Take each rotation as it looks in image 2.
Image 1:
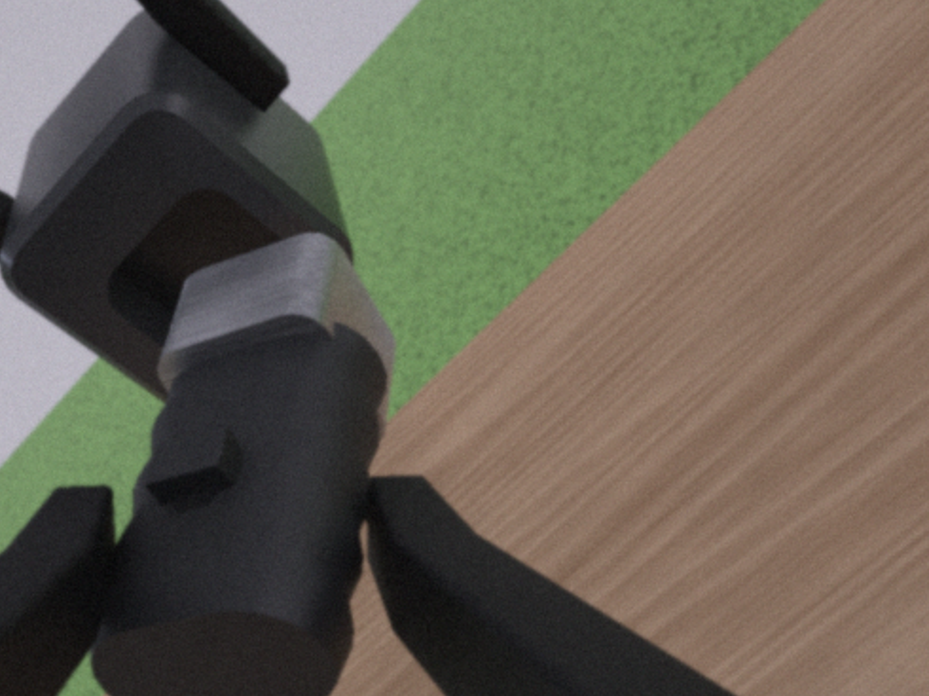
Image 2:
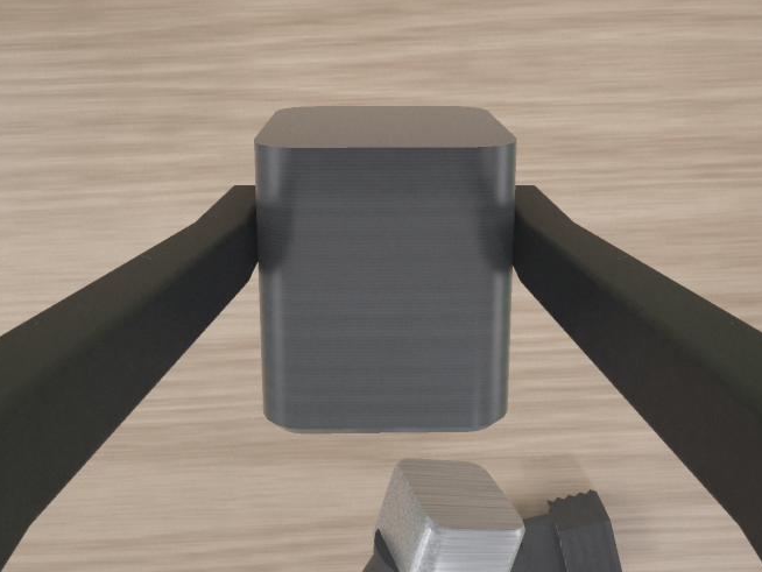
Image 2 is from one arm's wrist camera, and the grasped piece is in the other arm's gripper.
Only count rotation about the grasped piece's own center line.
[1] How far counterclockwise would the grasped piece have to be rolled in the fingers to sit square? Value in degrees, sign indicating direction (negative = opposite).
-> 28
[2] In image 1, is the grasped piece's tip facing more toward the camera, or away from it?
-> Away
